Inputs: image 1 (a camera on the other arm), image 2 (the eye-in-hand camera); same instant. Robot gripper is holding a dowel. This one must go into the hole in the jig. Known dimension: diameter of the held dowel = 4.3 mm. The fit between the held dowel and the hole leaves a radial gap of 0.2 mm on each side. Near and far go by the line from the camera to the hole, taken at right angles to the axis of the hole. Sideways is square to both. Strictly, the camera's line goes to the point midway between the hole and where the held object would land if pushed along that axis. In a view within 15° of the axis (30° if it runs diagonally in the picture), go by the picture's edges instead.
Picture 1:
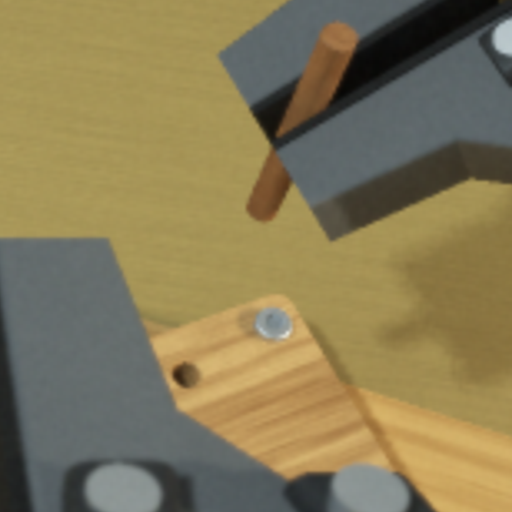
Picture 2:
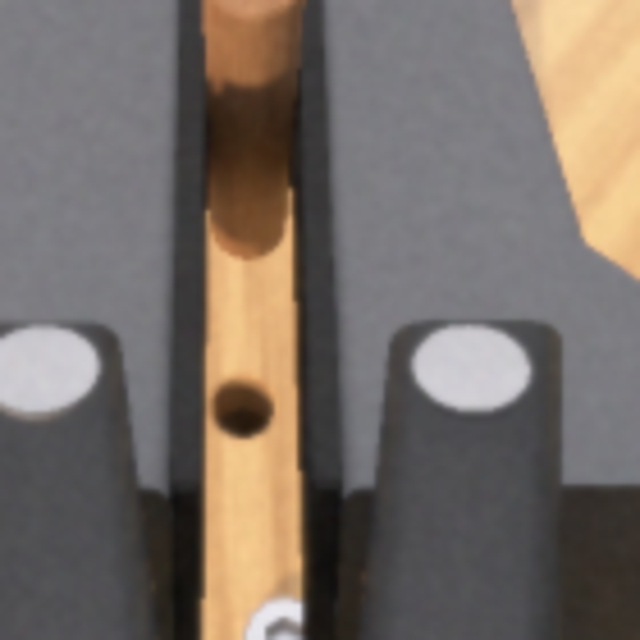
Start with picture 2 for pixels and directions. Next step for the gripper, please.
It's lined up and straight, so guide it straight in.
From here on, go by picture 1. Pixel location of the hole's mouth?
(186, 373)
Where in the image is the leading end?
(261, 209)
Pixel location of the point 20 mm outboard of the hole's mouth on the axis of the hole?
(214, 312)
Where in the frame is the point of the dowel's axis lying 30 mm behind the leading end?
(323, 72)
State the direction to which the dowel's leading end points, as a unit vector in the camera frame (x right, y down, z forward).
[-0.02, 0.48, 0.88]
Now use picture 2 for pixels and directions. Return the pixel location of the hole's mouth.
(243, 406)
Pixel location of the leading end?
(248, 223)
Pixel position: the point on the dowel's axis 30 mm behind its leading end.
(252, 30)
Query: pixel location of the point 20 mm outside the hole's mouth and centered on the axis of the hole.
(245, 342)
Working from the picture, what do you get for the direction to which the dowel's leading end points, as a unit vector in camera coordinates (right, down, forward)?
[-0.02, 0.32, 0.95]
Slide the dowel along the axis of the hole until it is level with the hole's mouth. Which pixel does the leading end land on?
(241, 407)
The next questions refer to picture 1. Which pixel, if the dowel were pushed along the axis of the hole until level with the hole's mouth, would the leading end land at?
(186, 374)
